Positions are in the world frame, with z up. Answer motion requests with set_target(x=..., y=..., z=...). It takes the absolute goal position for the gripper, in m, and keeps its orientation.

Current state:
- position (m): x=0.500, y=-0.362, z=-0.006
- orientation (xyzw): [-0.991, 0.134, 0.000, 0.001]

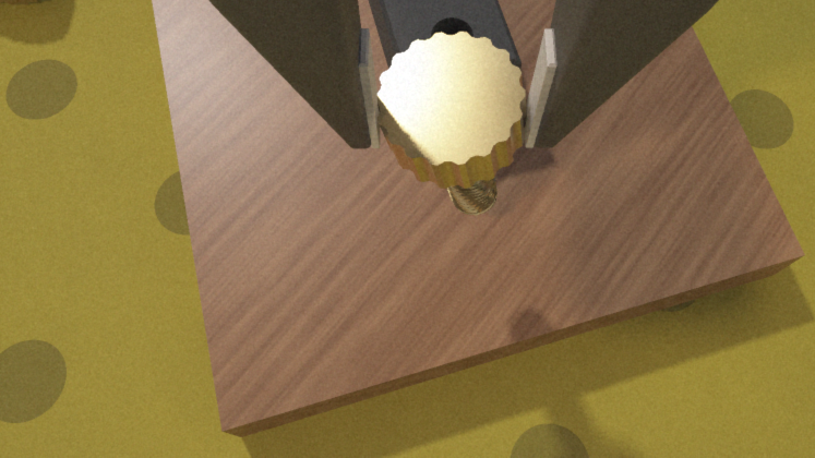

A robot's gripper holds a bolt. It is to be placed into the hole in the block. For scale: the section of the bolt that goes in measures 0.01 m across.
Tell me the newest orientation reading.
[-0.991, 0.134, 0.000, 0.001]
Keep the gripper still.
set_target(x=0.500, y=-0.362, z=-0.006)
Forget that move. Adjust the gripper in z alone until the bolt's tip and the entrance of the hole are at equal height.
set_target(x=0.500, y=-0.362, z=-0.013)
